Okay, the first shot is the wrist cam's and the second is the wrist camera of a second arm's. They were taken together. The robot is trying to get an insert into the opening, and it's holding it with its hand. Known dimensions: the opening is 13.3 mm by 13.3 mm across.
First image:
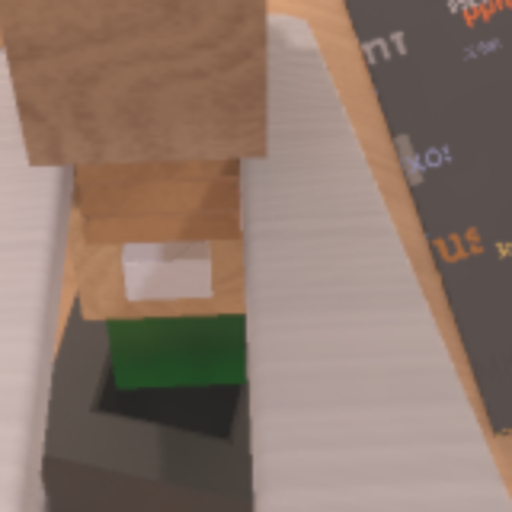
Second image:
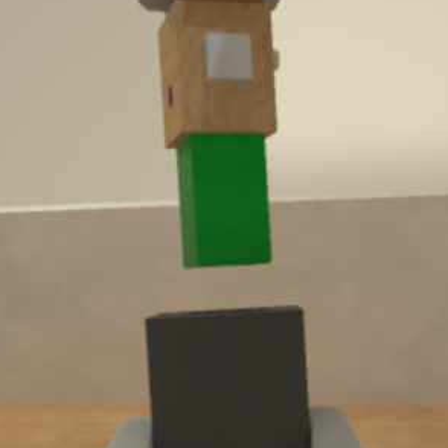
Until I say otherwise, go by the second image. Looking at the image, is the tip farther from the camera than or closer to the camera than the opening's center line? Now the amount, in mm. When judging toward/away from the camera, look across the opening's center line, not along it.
0.1 mm farther

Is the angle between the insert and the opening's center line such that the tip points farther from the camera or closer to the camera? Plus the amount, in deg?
0°

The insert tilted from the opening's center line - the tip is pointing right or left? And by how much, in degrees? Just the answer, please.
0°

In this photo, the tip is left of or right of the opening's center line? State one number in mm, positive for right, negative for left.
0.4

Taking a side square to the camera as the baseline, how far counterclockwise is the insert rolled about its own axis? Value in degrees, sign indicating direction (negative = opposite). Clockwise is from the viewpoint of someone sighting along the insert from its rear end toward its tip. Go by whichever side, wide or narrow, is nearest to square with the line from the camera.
14

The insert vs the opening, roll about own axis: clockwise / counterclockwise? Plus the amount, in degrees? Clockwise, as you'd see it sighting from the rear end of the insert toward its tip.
16° counterclockwise
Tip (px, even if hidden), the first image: (181, 327)
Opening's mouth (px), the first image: (179, 358)
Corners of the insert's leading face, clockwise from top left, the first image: (121, 274), (238, 269), (242, 382), (120, 388)
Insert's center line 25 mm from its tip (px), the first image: (170, 205)
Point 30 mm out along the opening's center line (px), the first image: (166, 218)
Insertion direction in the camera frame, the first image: [-0.01, 0.64, 0.77]
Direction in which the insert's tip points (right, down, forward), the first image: [-0.01, 0.63, 0.77]
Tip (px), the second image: (226, 266)
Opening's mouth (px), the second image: (226, 311)
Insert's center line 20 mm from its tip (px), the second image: (219, 144)
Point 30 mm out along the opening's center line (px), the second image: (215, 129)
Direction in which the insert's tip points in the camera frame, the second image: [0.05, 1.00, 0.05]
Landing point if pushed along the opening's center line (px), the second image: (229, 311)
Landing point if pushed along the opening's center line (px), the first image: (183, 358)
